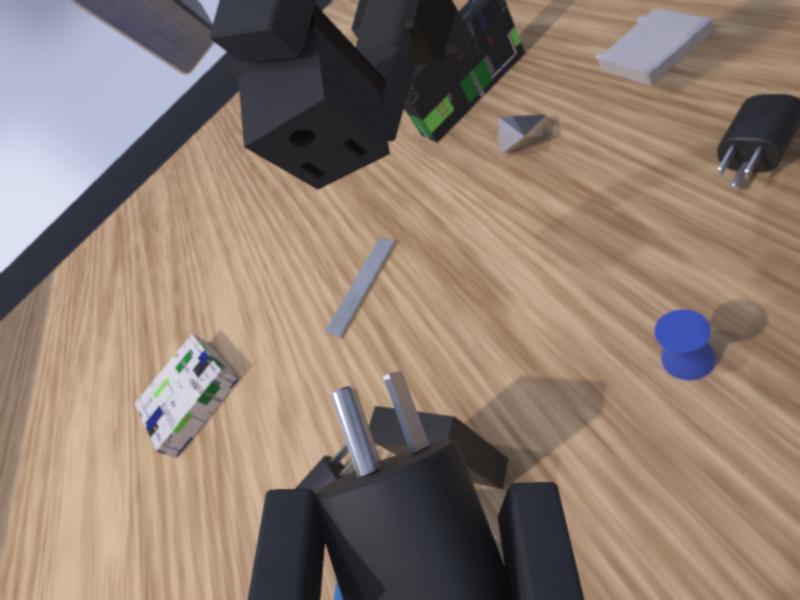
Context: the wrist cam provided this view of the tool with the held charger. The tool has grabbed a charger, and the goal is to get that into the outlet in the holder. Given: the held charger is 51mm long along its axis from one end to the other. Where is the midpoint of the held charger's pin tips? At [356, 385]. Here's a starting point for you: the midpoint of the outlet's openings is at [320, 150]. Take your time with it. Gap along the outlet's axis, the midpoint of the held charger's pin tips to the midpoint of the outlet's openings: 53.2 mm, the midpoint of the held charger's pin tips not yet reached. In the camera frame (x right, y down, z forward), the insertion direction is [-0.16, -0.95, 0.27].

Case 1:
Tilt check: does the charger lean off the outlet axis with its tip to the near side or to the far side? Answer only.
Near side
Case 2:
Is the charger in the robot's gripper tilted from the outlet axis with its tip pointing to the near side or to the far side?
Near side
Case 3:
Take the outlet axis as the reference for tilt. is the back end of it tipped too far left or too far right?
right
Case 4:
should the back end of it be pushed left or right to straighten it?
left
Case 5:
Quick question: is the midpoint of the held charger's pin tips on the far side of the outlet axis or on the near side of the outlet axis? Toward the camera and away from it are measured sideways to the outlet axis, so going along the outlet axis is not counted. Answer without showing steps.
Far side
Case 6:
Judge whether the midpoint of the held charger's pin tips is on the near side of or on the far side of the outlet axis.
Far side
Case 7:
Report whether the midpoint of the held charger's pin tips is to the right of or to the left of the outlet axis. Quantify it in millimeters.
1 mm right
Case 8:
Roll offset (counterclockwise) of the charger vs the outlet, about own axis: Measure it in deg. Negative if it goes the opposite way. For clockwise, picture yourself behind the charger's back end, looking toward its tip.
-1
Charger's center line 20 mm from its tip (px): [388, 479]
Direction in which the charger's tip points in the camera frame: [-0.35, -0.92, 0.18]
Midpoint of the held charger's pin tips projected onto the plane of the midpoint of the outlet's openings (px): [326, 165]
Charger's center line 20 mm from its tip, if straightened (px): [369, 485]
